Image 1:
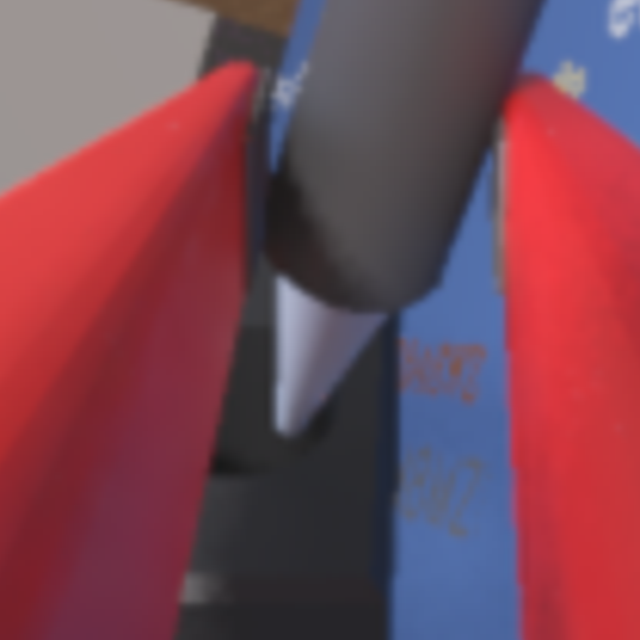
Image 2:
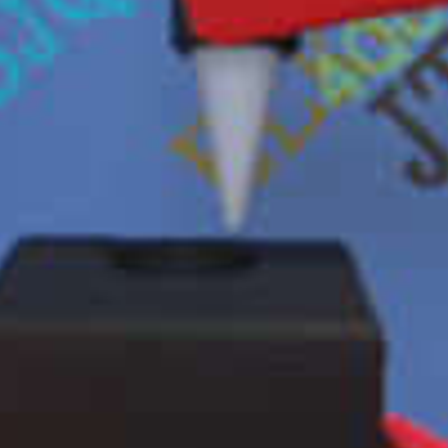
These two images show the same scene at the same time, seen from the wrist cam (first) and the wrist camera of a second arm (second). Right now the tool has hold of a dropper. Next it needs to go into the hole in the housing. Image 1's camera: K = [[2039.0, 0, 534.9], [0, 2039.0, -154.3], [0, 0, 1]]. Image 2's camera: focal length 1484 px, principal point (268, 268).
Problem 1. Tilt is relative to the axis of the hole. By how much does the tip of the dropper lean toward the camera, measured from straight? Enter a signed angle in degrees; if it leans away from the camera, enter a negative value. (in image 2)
15°
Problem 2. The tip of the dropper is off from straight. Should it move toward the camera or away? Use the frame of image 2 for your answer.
away
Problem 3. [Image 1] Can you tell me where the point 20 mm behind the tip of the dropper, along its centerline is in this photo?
(351, 243)
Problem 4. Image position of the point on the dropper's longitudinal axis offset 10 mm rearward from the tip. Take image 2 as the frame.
(234, 136)
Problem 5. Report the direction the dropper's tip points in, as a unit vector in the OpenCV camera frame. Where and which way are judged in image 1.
[-0.29, 0.83, 0.48]
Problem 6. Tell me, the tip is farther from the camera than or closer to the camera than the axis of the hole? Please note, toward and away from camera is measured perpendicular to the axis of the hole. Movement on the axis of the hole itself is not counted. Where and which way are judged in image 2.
Farther
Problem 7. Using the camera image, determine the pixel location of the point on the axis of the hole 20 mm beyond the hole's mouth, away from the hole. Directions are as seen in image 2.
(182, 73)
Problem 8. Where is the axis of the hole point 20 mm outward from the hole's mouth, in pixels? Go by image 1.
(229, 214)
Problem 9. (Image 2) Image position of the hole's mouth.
(180, 259)
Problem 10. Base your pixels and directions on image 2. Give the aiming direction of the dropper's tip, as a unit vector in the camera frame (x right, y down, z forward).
[-0.02, 1.00, -0.03]
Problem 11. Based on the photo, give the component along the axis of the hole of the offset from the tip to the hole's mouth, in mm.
2.8
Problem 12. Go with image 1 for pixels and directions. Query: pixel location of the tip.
(289, 424)
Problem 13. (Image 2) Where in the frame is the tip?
(232, 225)
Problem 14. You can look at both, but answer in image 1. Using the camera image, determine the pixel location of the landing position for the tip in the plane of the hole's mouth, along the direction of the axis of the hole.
(290, 449)
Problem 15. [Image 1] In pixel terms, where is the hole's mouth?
(237, 397)
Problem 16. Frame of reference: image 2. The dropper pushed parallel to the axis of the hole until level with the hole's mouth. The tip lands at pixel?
(232, 251)
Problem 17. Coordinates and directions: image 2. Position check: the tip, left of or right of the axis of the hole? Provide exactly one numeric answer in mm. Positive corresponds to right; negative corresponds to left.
5.6
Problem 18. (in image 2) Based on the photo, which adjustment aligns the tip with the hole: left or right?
Left
